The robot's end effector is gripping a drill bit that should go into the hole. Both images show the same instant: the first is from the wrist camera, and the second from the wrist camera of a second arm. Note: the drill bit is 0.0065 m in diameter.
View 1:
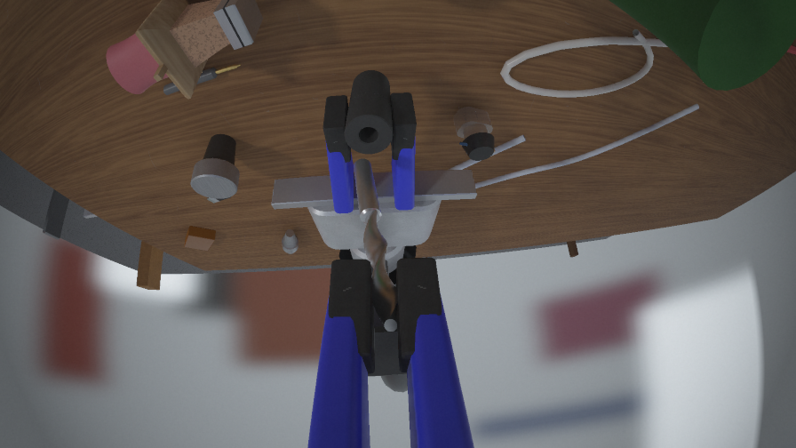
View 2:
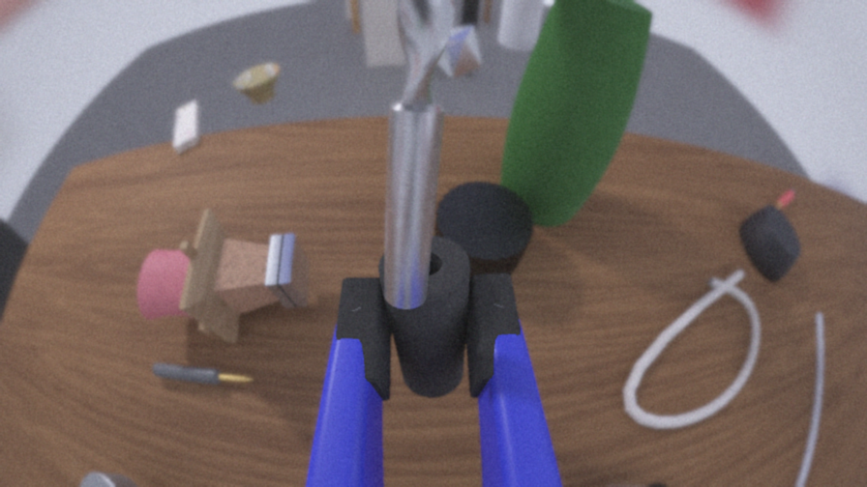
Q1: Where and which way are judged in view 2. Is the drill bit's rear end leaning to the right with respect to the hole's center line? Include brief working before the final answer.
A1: Leading end at (405,298)
30 mm back along its center line: (418,96)
If it were straight, that would be at (380,102)
The difference has a component of 38.4 px to the right
At about 9.07 px/mm, that's 38.4 / 9.07 = 4.2 mm
Its rear end leans asin(4.2 / 30) = 8° that way, so its leading end points to the left
So: yes

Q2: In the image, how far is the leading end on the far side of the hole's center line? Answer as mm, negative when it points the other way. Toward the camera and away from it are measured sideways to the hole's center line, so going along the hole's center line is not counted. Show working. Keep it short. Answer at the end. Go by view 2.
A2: View 2: leading end at (405,298), hole at (423,262)
View 1: leading end at (362,165), hole at (368,135)
Let g be the gap along the axis, d the offset away from view 2's camera, and s the offset to the right in view 2
s ≈ -3.8 mm
In view 2 it looks -5.4 mm out along the axis: 0.75 g + 0.67 d + 0.03 s = -5.4
In view 1 it looks 11.0 mm out along the axis: 0.56 g - 0.81 d - 0.14 s = 11.0
Solving: g = 2.8 mm, d = -11.0 mm
So: -11.0

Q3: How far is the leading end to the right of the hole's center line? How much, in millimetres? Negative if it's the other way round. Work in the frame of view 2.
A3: -3.8

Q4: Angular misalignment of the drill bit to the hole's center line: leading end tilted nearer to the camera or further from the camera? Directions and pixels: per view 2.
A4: nearer
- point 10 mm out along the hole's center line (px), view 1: (367,152)
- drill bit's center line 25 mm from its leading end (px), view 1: (369,208)
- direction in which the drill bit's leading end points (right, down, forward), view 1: [-0.18, -0.68, 0.71]
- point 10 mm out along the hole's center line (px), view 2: (420,217)
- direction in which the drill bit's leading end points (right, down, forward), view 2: [-0.09, 0.85, 0.52]
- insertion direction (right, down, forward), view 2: [0.04, 0.78, 0.62]
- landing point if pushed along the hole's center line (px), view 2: (407,309)
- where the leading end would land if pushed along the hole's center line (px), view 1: (362,160)

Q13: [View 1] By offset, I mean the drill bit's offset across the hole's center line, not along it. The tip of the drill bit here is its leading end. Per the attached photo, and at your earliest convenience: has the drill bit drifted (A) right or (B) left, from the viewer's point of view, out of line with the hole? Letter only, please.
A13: B

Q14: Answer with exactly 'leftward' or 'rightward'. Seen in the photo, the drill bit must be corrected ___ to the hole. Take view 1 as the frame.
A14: rightward
